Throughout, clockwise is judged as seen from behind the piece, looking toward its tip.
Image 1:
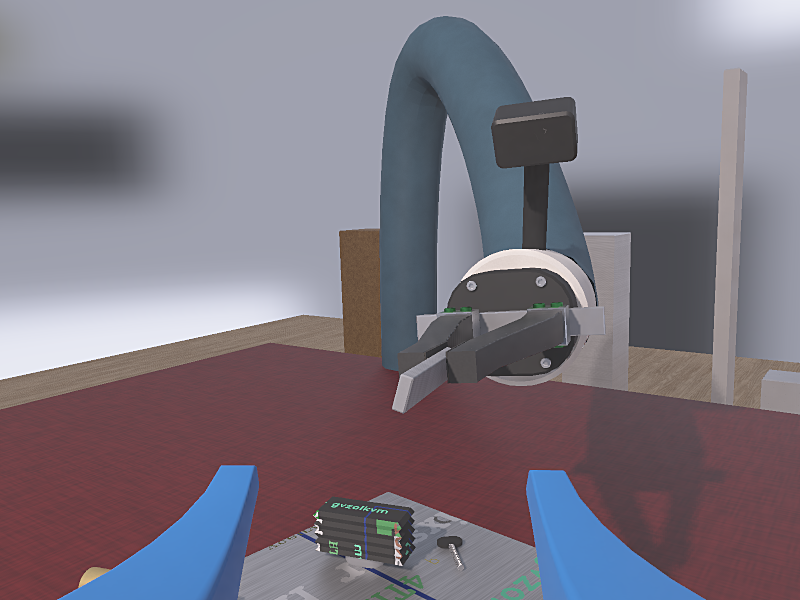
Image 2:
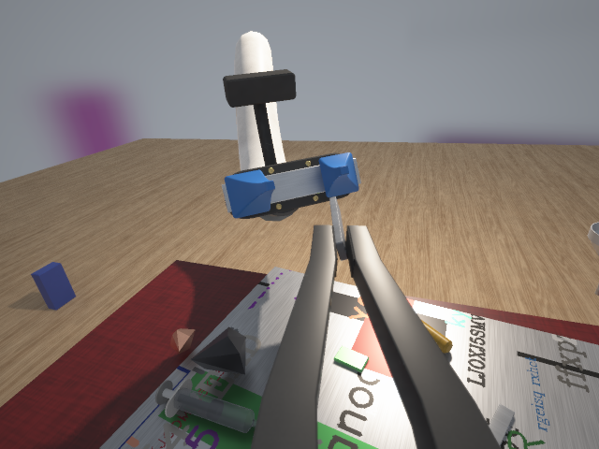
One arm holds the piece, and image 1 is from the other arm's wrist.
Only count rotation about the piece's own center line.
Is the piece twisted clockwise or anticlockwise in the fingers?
anticlockwise

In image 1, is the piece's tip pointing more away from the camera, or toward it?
toward

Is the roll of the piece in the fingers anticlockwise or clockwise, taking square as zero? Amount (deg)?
anticlockwise, 19.5°
